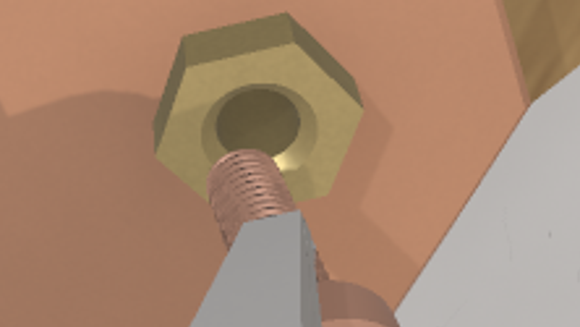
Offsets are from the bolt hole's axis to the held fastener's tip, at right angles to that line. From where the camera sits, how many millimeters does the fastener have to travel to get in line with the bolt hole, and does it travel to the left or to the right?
2.6 mm, to the right
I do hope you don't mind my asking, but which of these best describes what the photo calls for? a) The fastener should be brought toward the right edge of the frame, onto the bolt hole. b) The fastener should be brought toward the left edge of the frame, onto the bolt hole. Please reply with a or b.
a
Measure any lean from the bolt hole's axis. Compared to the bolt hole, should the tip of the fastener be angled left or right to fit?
Right.
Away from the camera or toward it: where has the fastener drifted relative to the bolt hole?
Away from it
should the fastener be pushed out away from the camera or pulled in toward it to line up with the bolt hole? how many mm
pulled in toward the camera, 0.7 mm
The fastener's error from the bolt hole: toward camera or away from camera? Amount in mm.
Away from camera, 0.7 mm.
